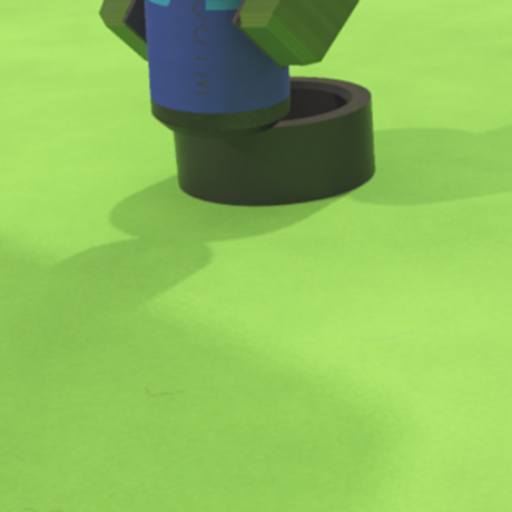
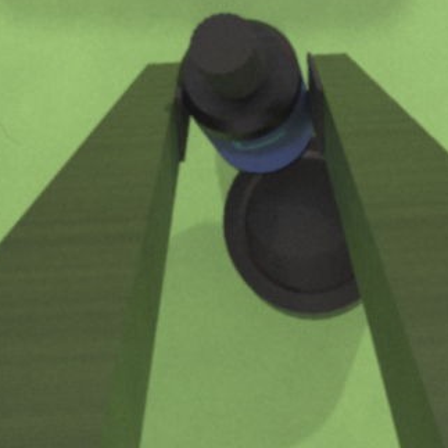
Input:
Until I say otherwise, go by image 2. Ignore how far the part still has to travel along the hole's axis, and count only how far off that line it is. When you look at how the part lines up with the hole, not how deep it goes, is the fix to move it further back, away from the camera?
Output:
No

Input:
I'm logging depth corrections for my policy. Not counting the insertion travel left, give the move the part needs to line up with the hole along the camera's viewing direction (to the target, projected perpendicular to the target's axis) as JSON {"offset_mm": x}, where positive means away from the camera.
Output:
{"offset_mm": -21.7}

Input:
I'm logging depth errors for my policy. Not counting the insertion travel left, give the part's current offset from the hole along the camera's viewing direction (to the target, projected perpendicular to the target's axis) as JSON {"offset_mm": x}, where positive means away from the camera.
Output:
{"offset_mm": 21.7}

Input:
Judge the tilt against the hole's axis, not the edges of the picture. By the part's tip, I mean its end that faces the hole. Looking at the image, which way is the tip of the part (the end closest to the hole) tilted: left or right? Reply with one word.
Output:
right

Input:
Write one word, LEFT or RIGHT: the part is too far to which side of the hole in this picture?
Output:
LEFT

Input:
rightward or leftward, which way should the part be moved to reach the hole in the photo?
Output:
rightward

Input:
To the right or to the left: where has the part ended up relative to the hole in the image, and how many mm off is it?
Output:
To the left, 4.7 mm
